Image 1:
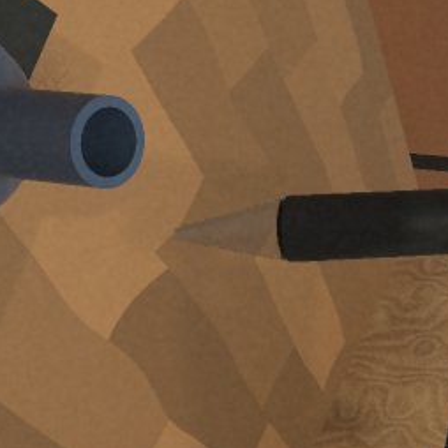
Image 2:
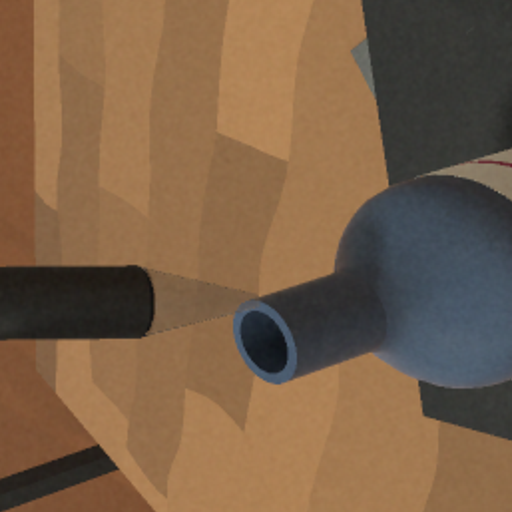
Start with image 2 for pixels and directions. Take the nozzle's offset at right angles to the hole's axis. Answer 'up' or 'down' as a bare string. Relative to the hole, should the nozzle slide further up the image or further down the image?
down
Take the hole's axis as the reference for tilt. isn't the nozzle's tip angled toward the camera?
yes
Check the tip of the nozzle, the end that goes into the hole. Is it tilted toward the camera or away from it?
Toward the camera
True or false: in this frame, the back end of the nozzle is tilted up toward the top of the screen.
True
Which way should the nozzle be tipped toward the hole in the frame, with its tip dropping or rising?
rising
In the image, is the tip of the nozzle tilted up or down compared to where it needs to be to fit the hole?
down
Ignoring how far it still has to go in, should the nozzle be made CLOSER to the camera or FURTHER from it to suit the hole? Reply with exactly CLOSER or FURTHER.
FURTHER
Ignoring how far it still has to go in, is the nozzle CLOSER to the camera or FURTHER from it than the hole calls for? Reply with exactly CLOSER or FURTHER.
CLOSER
